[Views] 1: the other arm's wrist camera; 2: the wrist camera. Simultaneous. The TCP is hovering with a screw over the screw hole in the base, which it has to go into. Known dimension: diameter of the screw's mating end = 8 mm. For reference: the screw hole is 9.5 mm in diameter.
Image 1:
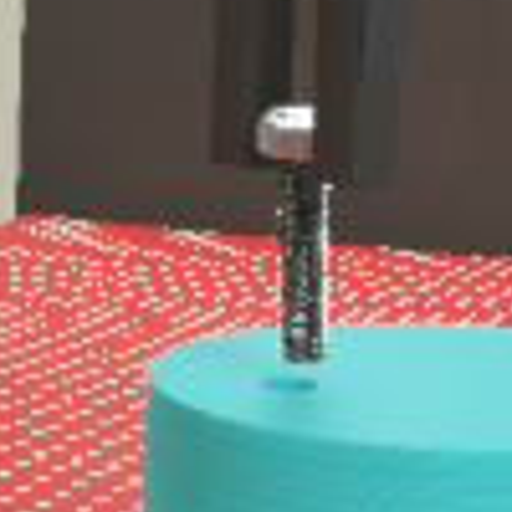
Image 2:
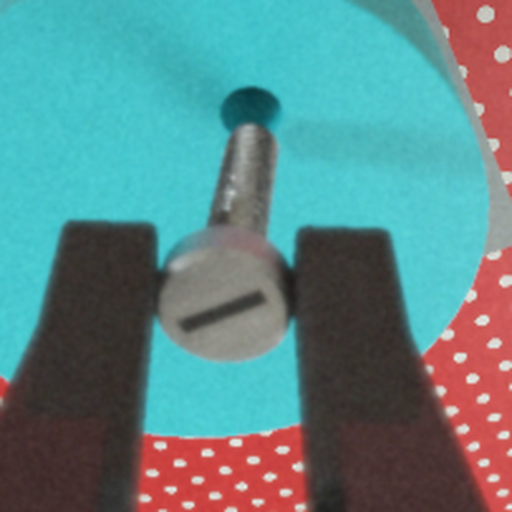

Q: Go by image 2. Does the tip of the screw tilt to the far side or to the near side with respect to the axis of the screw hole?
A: far side
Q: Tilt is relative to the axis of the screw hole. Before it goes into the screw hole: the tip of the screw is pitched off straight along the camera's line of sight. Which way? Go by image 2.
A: Away from the lens
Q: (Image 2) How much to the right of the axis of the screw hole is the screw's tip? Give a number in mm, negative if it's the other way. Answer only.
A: 0.2
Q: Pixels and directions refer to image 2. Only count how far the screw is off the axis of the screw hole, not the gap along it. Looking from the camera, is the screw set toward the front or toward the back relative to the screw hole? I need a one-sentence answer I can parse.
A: It is set toward the back.
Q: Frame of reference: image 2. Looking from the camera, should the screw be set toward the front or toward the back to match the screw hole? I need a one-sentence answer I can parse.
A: It should be set toward the front.
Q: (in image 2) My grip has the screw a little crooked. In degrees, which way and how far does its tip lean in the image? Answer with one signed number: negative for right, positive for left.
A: -5°
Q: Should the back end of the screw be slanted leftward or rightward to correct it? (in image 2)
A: It should be slanted rightward.
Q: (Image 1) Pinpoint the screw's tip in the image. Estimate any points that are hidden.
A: (303, 357)
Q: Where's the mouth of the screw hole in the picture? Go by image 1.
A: (288, 384)
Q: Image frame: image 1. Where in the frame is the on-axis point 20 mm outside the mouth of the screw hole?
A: (293, 266)
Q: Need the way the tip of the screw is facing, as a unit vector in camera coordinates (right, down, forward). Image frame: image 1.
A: [-0.01, 0.99, 0.13]
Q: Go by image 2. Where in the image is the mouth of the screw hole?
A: (251, 113)
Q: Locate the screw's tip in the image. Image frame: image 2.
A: (252, 147)
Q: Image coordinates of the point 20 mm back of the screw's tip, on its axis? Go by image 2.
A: (239, 214)
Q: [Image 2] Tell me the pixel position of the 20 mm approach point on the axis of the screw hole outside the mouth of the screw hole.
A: (251, 190)
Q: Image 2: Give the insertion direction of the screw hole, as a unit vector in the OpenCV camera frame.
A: [-0.08, -0.69, 0.72]
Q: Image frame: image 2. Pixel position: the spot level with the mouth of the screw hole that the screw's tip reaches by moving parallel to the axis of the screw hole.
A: (252, 132)
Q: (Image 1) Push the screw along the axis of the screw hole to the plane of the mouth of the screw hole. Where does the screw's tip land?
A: (302, 382)
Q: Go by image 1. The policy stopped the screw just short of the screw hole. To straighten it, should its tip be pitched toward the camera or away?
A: Its tip should be pitched toward the camera.
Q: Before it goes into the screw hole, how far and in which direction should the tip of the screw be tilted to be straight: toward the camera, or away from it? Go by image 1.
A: 8° toward the camera
